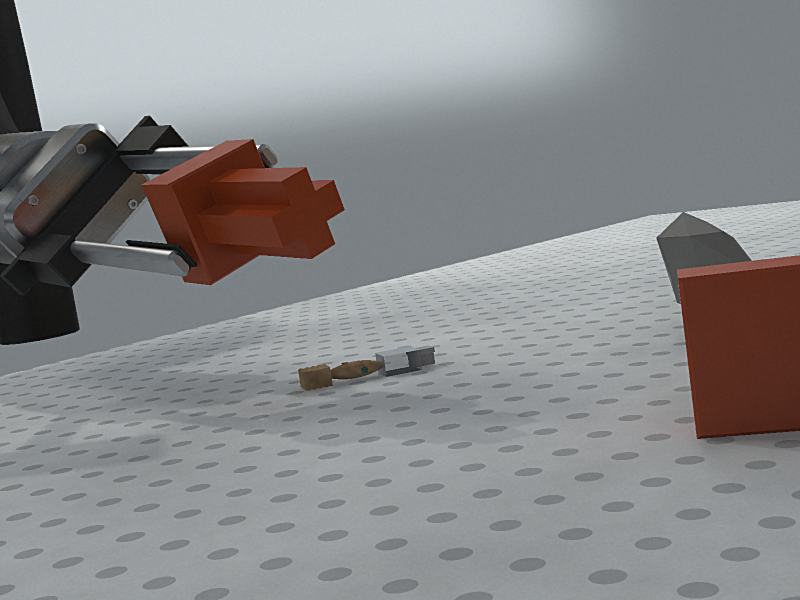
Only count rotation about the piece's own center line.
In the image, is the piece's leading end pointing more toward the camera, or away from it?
Toward

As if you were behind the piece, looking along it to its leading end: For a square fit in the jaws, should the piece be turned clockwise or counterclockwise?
Clockwise

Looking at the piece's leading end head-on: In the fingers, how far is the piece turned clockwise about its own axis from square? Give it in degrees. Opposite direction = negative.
20
